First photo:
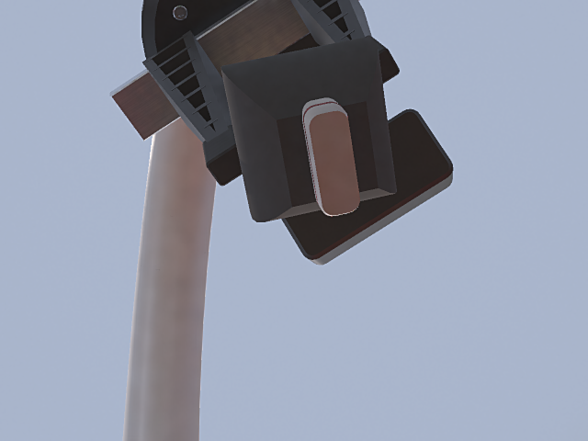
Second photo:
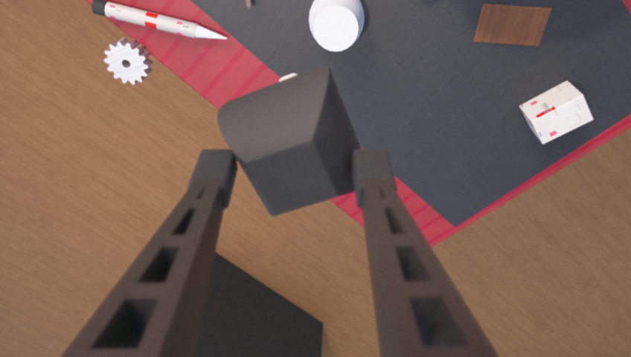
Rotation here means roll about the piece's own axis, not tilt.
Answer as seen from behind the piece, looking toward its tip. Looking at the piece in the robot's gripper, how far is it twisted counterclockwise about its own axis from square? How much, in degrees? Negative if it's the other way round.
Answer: 22
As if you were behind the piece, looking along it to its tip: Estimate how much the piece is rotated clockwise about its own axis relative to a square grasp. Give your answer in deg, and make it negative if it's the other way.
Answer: -22
